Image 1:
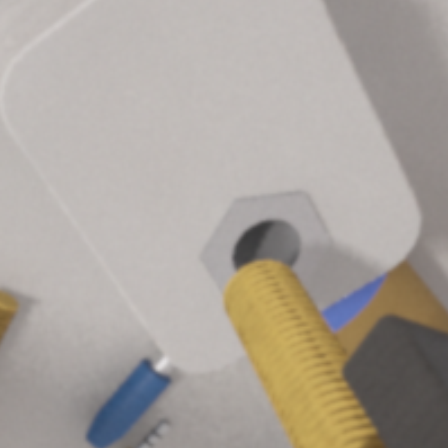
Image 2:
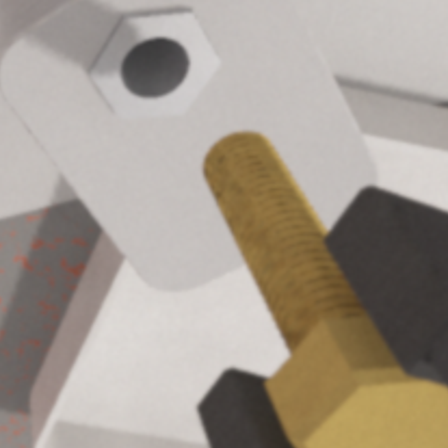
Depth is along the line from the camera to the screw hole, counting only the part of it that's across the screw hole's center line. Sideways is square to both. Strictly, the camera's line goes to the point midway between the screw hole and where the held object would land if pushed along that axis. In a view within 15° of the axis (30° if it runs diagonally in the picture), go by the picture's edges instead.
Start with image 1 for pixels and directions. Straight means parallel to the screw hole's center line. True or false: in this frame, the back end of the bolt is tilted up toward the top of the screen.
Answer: False

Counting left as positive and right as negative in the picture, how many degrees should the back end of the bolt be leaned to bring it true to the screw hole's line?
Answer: -2°

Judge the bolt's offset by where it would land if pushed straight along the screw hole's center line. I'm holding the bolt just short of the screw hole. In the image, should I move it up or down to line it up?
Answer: down

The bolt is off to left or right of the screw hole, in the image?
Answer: Left
